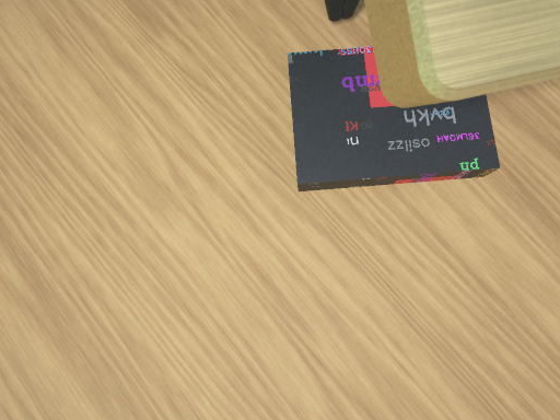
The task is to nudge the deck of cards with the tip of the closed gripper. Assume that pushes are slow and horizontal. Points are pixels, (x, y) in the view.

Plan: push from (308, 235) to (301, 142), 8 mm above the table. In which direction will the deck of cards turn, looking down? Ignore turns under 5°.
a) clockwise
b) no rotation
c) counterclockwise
a
